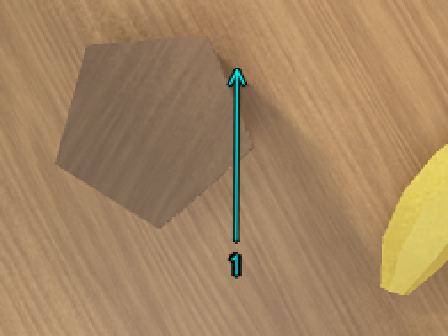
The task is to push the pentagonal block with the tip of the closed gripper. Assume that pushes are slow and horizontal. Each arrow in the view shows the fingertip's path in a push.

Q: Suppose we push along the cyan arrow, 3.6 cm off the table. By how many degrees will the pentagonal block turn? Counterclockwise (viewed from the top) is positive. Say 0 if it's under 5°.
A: 41
